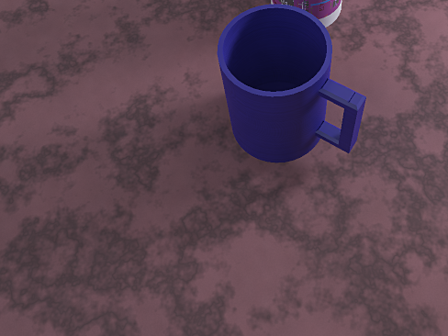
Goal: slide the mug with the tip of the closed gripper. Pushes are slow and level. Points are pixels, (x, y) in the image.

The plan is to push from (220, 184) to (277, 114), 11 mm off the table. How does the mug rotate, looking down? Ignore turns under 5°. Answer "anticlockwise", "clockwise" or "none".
clockwise
